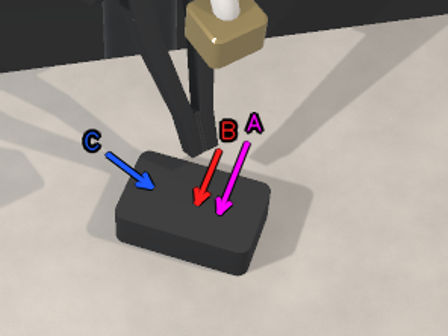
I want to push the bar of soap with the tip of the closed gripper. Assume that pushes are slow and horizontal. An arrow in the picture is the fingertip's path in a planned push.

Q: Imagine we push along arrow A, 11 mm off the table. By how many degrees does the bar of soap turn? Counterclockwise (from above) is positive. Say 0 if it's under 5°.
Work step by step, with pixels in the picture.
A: The push goes from (247, 143) to (219, 212).
In the picture, it goes mostly down.
The center of mass is at (192, 212).
The push's line passes right of the center of mass.
Pushing down, right of the center of mass, turns it clockwise.
Answer: -25
